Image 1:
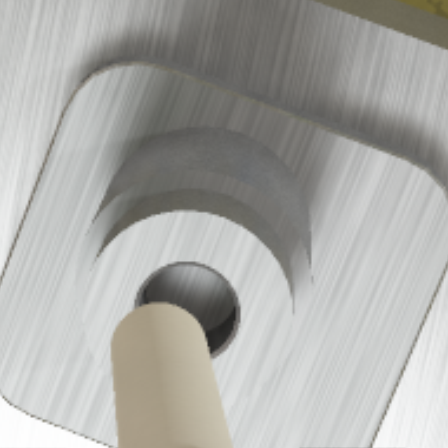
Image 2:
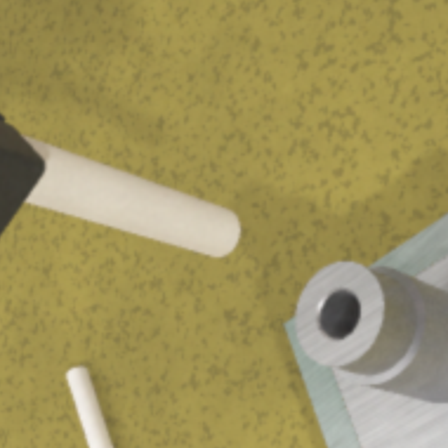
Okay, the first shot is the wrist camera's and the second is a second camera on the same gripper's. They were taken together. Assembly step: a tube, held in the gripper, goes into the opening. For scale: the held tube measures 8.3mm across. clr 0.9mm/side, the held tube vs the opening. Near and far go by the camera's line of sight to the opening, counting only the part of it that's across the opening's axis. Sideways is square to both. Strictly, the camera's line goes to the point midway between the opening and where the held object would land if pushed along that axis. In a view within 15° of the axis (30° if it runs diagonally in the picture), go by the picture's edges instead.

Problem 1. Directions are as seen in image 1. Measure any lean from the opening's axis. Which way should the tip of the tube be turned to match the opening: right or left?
Right

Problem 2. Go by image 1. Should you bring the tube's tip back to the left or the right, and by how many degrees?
The right, 6°
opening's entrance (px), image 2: (338, 313)
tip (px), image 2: (220, 232)

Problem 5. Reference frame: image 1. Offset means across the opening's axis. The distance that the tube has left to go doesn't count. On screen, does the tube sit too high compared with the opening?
Yes

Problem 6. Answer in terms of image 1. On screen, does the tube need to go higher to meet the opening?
No

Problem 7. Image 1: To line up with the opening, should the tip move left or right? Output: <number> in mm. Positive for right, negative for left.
0.5
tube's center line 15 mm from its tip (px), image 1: (166, 395)
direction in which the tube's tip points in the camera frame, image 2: [0.54, 0.02, 0.84]
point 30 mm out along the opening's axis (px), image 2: (246, 282)
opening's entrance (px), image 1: (186, 313)
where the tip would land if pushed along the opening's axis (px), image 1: (183, 249)
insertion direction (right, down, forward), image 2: [0.59, 0.09, 0.80]
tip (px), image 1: (158, 349)
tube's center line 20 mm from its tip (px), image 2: (142, 207)
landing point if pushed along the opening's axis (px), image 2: (357, 286)
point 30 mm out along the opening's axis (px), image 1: (171, 387)
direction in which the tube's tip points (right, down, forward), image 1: [0.08, -0.18, 0.98]
